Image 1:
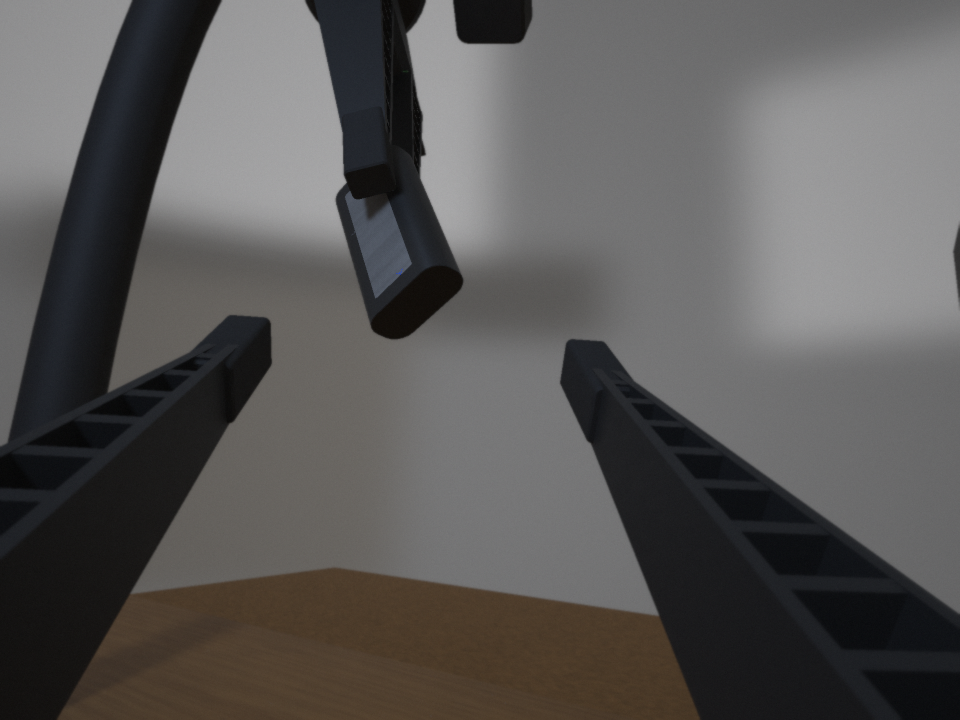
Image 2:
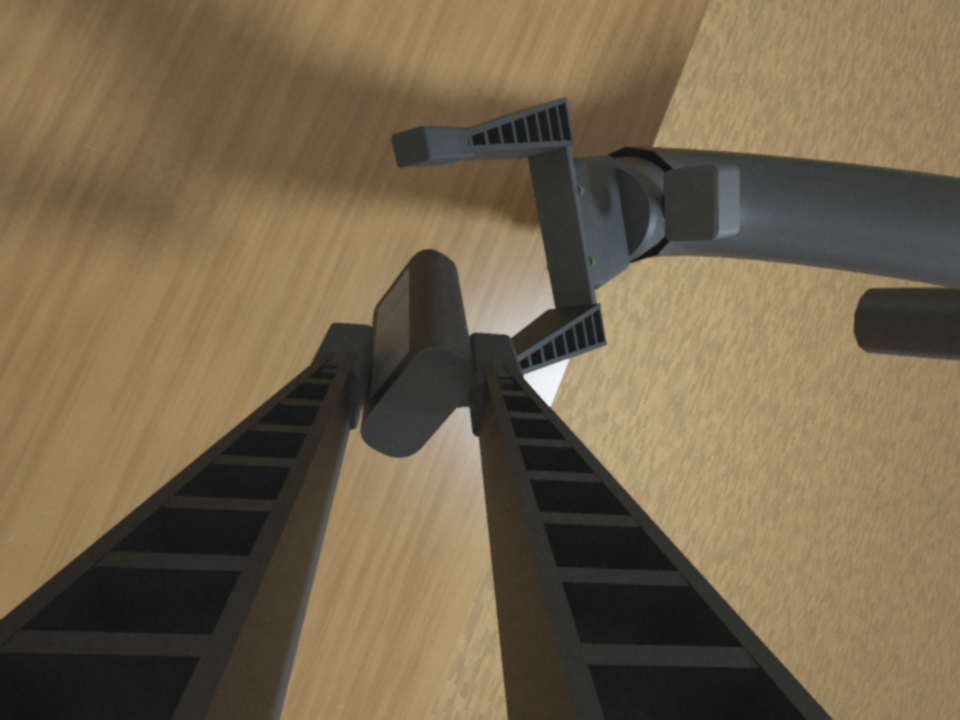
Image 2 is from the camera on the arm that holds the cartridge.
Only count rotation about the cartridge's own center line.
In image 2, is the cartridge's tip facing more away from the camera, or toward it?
Away
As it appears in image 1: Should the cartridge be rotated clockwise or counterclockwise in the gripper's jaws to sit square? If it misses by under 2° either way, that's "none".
Clockwise
